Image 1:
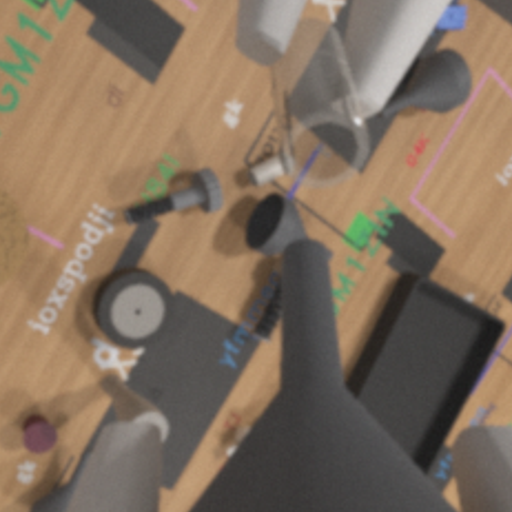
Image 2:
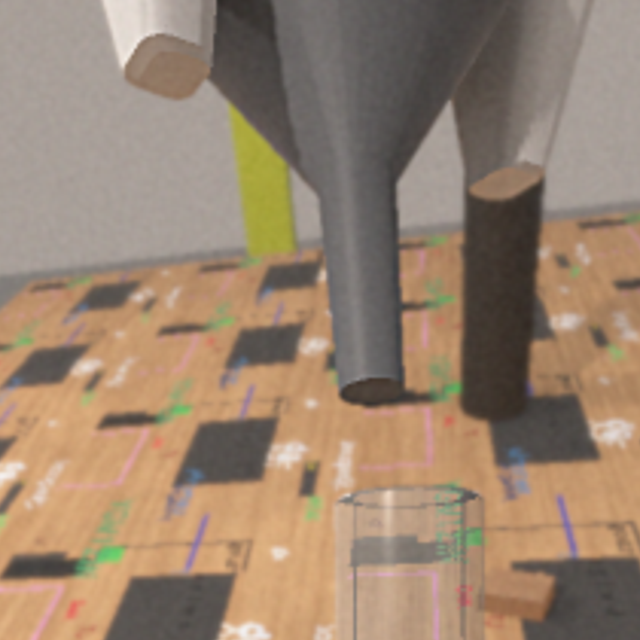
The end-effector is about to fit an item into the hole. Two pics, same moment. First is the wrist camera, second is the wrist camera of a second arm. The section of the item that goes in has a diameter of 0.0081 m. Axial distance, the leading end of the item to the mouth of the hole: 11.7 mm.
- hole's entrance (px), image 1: (324, 152)
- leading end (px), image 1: (305, 253)
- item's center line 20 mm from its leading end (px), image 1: (311, 377)
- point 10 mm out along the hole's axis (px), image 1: (332, 195)
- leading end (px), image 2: (371, 392)
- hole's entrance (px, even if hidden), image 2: (408, 497)
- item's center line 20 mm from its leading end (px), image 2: (358, 204)
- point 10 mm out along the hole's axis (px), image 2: (407, 382)
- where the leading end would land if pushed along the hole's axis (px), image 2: (372, 512)
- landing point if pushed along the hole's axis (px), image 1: (297, 203)

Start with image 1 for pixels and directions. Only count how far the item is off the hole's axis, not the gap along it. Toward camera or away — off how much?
7.8 mm away from the camera.

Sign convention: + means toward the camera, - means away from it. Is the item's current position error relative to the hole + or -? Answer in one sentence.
The error is -.

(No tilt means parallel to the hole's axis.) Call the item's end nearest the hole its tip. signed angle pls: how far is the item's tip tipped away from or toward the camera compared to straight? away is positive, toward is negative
-8°

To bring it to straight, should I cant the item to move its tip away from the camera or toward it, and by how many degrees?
Tip away from the camera, 8°

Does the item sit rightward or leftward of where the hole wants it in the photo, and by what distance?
Leftward, 5.0 mm

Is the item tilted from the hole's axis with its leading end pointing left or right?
right
